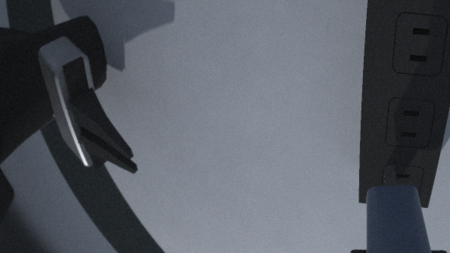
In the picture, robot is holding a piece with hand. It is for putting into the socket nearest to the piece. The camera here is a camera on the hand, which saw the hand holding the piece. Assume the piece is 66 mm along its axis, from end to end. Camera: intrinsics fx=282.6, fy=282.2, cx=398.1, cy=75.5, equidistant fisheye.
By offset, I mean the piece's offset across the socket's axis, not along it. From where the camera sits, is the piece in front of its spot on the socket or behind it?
in front
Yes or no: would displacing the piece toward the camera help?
No
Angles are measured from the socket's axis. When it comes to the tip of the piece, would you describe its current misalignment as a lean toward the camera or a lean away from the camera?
Away
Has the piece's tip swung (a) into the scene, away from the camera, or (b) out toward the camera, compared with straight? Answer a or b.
a
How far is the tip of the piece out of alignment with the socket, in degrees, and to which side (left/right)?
5 degrees, left
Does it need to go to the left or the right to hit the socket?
right
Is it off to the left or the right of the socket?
left
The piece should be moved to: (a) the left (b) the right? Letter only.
b
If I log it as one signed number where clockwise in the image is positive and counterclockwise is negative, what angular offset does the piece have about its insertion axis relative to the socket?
-5°
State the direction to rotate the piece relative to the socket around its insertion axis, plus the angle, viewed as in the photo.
clockwise, 5°
